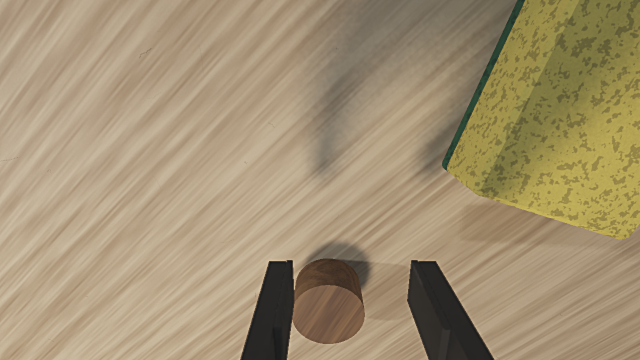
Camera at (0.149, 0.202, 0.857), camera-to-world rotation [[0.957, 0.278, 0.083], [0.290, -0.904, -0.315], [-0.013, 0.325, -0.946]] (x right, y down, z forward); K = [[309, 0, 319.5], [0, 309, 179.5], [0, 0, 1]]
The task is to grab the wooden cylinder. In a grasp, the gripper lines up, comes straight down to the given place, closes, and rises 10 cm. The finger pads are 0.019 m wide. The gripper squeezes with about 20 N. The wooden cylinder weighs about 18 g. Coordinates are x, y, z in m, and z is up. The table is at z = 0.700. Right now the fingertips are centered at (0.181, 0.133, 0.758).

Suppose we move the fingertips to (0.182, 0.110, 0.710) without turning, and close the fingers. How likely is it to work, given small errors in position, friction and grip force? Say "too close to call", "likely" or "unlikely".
unlikely

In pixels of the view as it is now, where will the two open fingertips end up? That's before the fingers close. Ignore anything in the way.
(292, 260) and (372, 260)

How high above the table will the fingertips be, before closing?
0.010 m
